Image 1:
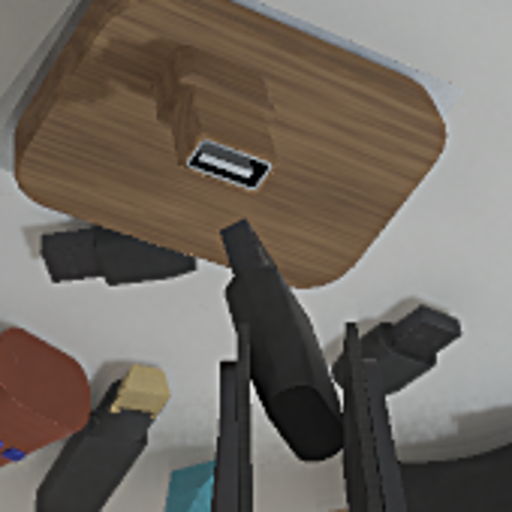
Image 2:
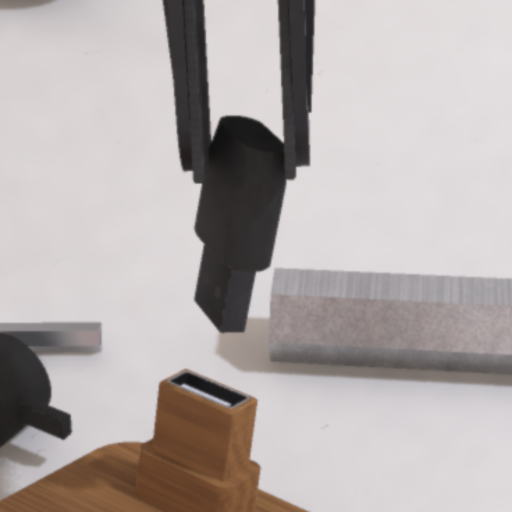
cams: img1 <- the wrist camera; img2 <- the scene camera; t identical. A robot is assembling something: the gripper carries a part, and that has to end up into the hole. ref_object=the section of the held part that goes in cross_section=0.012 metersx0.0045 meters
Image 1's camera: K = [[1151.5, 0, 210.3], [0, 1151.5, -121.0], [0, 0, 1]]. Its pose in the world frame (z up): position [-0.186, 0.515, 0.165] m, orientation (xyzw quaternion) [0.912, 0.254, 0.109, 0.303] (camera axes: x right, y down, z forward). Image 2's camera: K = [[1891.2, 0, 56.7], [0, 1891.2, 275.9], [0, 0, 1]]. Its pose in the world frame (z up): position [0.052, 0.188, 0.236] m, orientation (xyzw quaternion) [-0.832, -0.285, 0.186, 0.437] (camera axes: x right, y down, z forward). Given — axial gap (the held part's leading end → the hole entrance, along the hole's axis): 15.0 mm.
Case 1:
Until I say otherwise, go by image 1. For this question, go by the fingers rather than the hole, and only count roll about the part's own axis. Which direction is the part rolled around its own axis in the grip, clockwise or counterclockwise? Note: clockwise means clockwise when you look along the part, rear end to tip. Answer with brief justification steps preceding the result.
Across its tip, its midline runs from (234, 254) to (261, 240)
Square in the fingers, that would run from (233, 250) to (262, 244)
So it's rolled about 24° counterclockwise
=> counterclockwise
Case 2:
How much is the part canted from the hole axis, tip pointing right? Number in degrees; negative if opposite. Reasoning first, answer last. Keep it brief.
Tip at (247, 247)
30 mm back along its center line: (303, 413)
If it were straight, that would be at (290, 417)
The difference has a component of 13.1 px right
At about 7.74 px/mm, that's 13.1 / 7.74 = 1.7 mm
Its rear end leans asin(1.7 / 30) = 3° that way, so its tip points left
=> -3
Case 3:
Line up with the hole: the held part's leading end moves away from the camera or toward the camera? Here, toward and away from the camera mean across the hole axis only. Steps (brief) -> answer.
Image 1: tip at (247, 247), hole at (229, 165)
Image 2: tip at (218, 316), hole at (208, 389)
Let g be the gap along the axis, d the offset away from image 1's camera, and s the offset to the right in image 1
s ≈ -0.4 mm
In image 1 it looks 12.5 mm out along the axis: 0.67 g + 0.74 d = 12.5
In image 2 it looks 11.9 mm out along the axis: 0.89 g - 0.44 d + 0.08 s = 11.9
Solving: g = 15.0 mm, d = 3.3 mm
=> toward
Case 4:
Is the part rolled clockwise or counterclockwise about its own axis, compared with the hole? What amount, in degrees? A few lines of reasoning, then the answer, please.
Across its tip, its midline runs from (234, 254) to (261, 240)
Matched to the hole, that would run from (240, 258) to (255, 236)
So it's rolled about 34° clockwise
=> clockwise, 34°
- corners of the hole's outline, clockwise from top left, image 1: (204, 141), (270, 165), (253, 188), (188, 164)
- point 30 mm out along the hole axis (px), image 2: (228, 223)
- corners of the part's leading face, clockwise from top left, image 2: (192, 300), (218, 300), (245, 333), (219, 333)
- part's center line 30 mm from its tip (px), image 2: (250, 143)
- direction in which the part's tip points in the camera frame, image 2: [-0.13, 0.91, 0.40]
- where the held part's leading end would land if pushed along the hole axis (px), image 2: (208, 398)
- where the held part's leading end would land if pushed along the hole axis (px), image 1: (231, 180)
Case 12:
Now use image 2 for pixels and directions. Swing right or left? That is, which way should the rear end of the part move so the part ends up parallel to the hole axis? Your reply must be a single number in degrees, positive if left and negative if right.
3
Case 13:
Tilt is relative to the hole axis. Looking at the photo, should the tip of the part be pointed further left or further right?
It should be pointed further right.
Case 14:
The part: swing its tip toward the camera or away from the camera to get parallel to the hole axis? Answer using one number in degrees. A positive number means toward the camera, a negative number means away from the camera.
0
